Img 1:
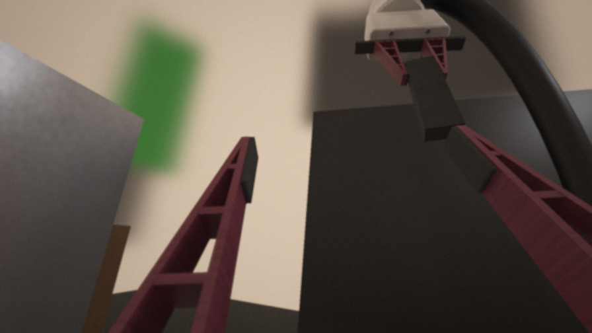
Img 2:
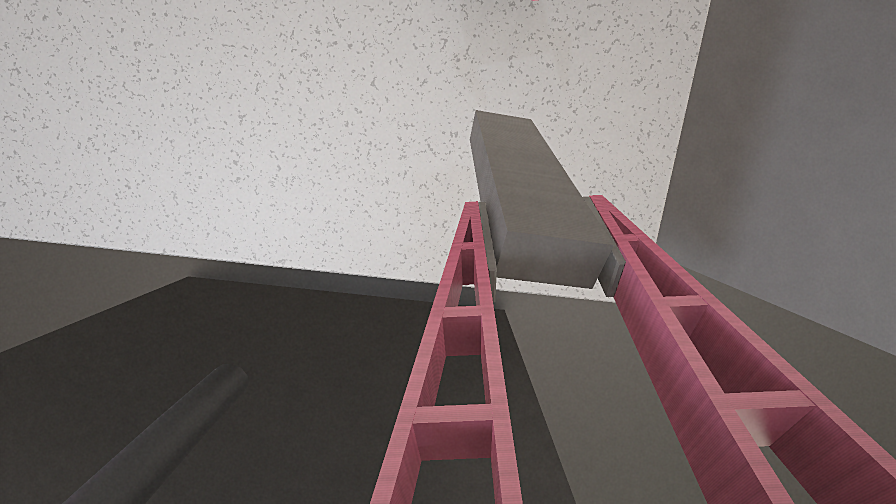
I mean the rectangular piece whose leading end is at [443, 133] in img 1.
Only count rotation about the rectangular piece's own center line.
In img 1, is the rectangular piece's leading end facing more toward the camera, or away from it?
toward
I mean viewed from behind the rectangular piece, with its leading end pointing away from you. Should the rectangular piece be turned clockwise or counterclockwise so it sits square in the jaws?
counterclockwise
